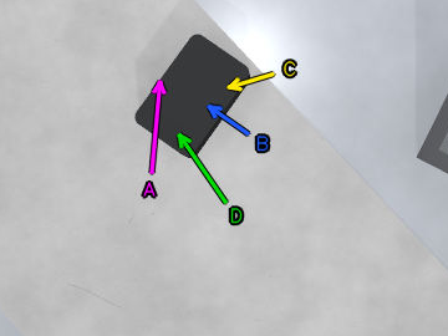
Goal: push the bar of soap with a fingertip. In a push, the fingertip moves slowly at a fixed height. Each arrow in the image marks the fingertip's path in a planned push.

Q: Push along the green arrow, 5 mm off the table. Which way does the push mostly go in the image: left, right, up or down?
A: up

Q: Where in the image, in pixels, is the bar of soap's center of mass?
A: (194, 96)

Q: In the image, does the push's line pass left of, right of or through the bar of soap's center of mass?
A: Left of it

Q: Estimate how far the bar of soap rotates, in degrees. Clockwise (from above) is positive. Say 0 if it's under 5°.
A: 22
